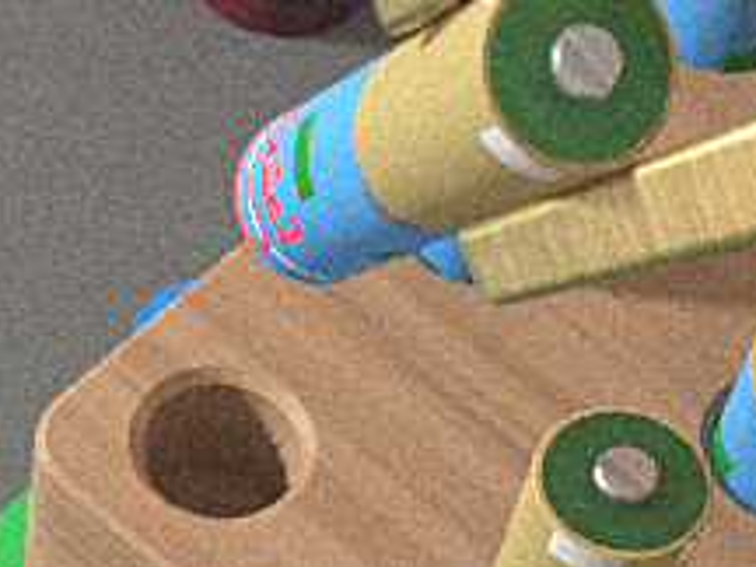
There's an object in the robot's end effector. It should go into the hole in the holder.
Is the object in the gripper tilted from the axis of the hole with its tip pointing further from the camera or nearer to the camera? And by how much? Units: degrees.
further, 26°
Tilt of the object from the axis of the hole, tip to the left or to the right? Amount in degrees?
left, 17°
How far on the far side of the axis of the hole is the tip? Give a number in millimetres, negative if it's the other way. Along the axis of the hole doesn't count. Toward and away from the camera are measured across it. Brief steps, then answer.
Tip at [316, 198], hole at [222, 443]
Gap along the axis ≈ 33.0 mm
Pushed straight in, it lands at [267, 427]
Its miss has a component of 23.7 px further from the camera
Scale that way ≈ 9.0 px/mm
Offset = 23.7 / 9.0 = 2.6 mm
Answer: 2.6
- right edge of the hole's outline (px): [302, 458]
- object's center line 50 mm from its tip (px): [581, 64]
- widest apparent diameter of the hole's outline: 163 px
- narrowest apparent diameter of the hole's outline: 134 px
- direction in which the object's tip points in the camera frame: [-0.23, -0.04, 0.97]
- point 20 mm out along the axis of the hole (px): [247, 311]
